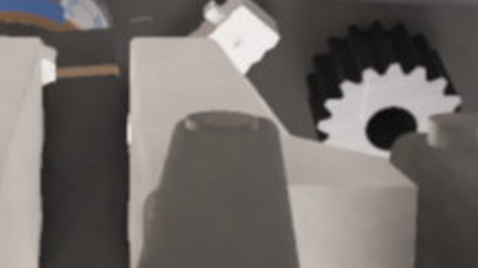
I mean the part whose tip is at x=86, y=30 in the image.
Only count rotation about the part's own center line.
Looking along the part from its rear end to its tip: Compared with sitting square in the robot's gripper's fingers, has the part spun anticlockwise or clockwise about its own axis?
anticlockwise
